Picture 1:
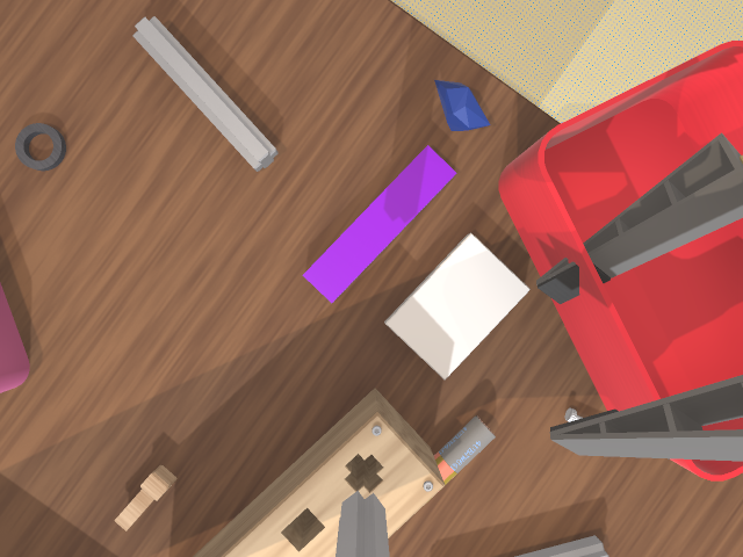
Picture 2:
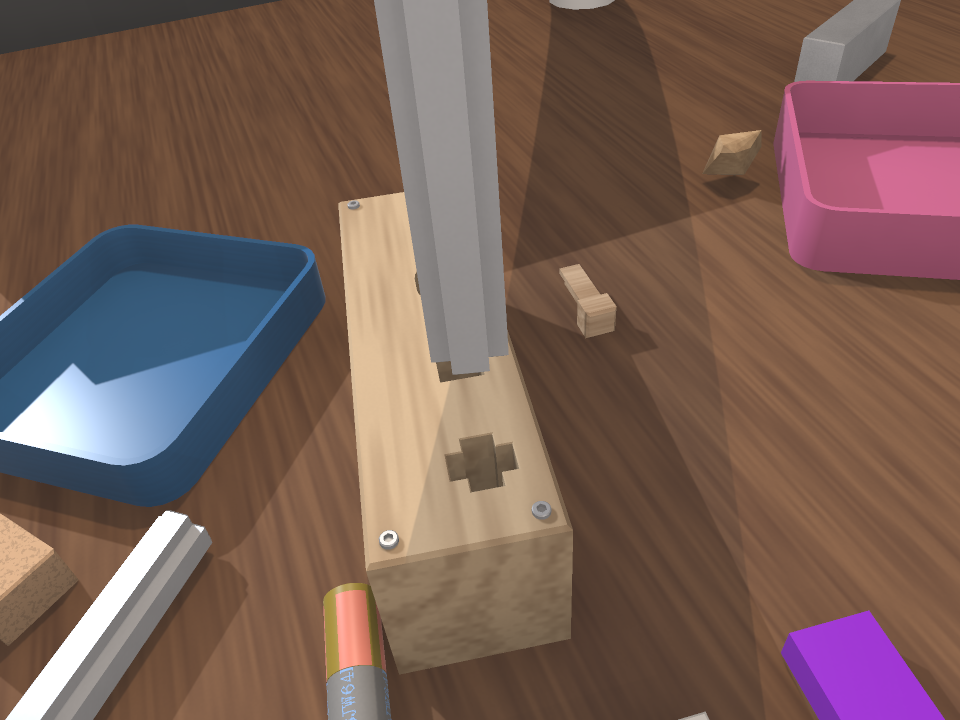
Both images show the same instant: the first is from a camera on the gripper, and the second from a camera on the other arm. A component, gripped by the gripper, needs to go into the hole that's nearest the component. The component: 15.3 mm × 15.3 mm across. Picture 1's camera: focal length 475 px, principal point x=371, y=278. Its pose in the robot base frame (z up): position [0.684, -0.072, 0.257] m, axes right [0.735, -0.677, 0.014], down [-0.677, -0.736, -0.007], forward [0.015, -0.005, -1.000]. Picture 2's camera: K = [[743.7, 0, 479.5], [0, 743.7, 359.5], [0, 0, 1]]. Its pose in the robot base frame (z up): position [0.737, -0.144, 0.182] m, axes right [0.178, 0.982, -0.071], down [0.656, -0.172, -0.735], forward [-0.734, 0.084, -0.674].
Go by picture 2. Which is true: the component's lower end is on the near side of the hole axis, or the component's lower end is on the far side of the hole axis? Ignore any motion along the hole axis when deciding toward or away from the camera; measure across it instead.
far side
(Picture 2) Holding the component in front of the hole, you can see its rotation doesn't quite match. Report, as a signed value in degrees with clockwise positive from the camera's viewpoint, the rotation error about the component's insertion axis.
+6 degrees
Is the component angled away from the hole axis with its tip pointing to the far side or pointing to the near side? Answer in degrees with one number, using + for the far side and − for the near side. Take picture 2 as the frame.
0
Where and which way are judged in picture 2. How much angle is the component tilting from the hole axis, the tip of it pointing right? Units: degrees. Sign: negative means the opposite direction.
0
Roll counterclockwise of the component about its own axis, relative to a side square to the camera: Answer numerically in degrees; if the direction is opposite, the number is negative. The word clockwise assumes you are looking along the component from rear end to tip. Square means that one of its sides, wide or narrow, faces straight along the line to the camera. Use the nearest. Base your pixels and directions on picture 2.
-1
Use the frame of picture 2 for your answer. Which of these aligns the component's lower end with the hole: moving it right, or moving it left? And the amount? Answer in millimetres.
0 mm
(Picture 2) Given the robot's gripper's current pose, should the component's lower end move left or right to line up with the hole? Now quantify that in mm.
0 mm
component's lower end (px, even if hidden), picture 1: x=362, y=512
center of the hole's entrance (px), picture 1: x=364, y=473
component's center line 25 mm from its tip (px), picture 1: x=362, y=550
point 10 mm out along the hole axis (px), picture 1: x=364, y=482
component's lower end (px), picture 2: x=469, y=349
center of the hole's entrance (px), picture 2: x=482, y=461
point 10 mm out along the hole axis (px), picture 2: x=478, y=432
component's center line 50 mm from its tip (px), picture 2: x=443, y=110
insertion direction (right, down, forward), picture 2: [0.07, 0.73, 0.67]
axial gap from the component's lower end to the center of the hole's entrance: 34 mm
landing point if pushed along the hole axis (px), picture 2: x=481, y=458
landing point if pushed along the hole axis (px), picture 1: x=362, y=474
